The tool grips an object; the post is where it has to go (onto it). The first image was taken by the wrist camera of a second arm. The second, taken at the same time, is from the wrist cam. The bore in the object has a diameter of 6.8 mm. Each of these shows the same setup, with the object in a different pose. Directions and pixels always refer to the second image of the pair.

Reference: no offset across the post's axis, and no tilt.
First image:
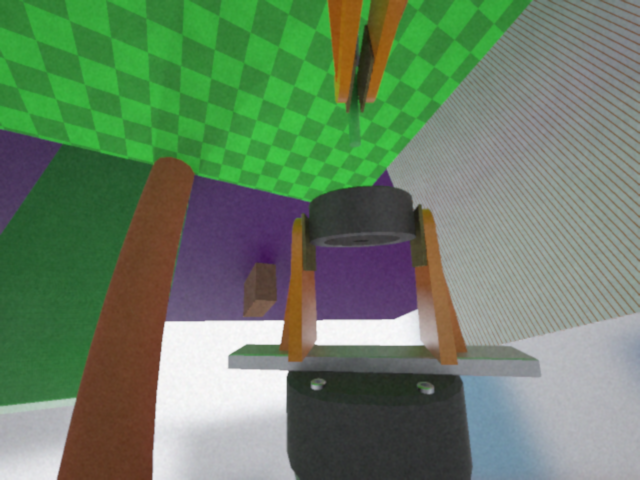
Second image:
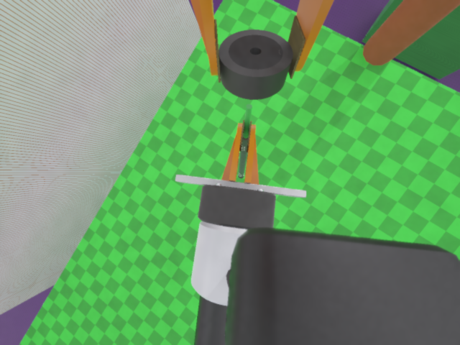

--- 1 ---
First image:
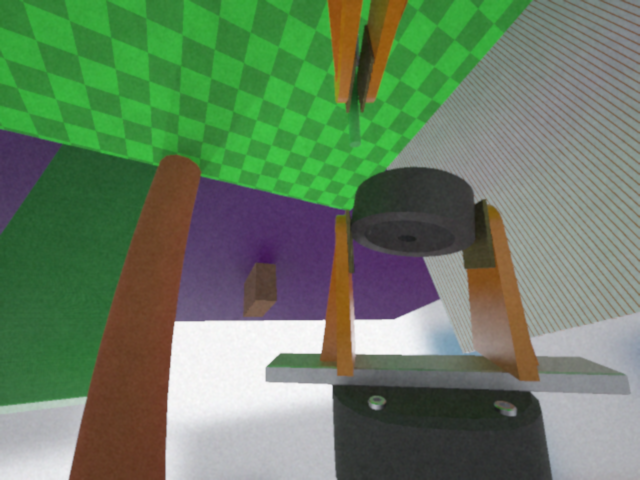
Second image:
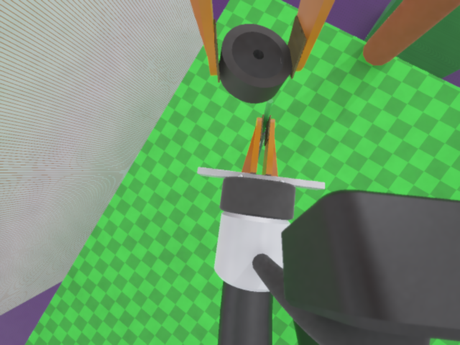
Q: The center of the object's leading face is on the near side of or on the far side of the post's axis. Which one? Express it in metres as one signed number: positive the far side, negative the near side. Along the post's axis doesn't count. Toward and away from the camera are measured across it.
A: -0.0106
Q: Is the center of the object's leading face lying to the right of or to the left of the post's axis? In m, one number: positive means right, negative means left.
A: -0.0183
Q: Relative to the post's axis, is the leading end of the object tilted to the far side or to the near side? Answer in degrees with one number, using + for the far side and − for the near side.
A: 10

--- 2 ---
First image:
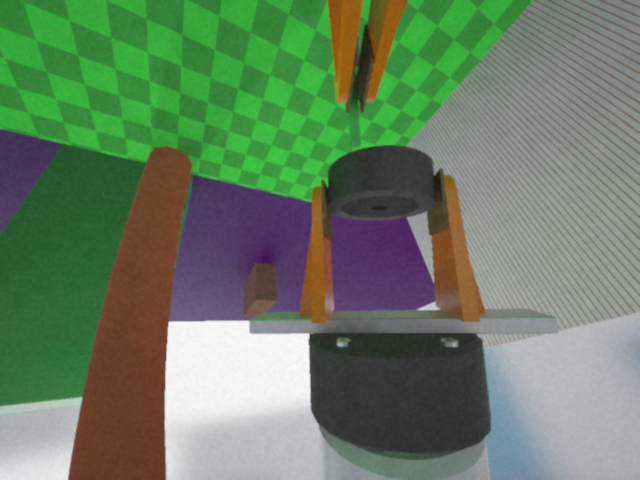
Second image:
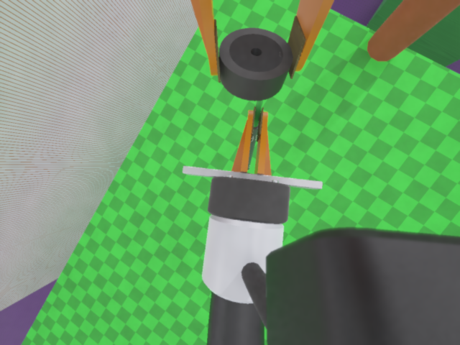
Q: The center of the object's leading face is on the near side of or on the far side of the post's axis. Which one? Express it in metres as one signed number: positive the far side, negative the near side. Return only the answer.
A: -0.0028
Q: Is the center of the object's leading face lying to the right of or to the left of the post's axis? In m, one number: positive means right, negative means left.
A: -0.0089
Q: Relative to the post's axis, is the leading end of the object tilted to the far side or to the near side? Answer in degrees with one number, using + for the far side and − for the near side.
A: 1

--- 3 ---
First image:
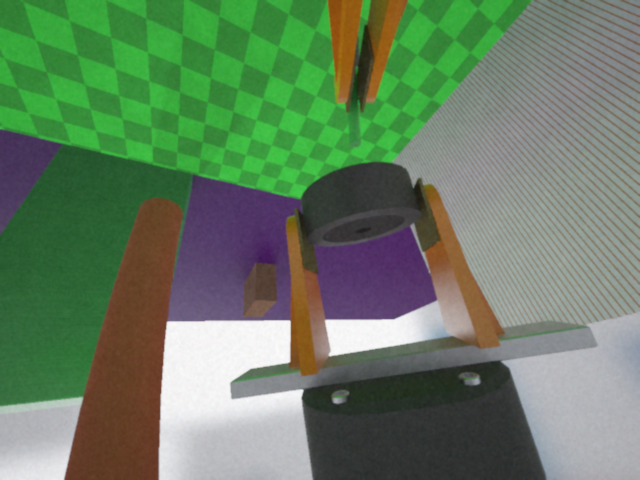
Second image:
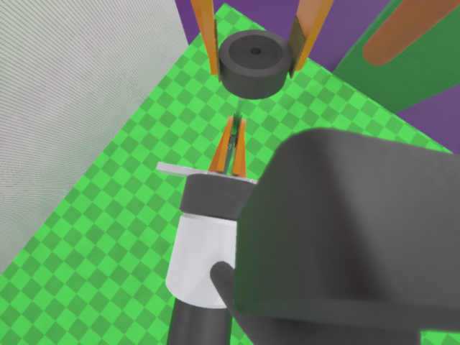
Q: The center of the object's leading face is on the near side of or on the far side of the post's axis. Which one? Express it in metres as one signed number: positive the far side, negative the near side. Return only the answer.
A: -0.0074
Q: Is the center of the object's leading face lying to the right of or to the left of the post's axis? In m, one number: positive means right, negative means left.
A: 0.0040
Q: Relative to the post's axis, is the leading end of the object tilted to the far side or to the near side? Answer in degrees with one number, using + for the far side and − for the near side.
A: 7

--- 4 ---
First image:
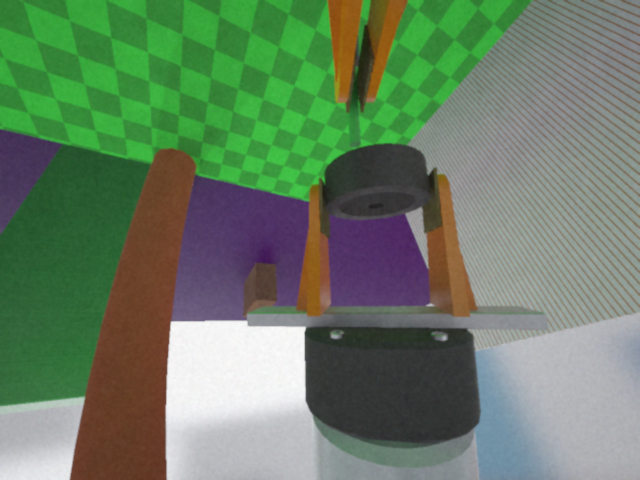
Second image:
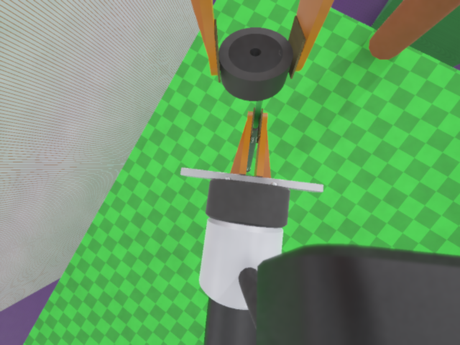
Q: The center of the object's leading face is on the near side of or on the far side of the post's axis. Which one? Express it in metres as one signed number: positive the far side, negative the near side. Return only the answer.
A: 0.0002
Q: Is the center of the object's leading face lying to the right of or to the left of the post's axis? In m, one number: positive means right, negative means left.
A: -0.0074
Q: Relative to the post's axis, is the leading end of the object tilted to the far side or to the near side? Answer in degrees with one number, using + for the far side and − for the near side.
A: 3
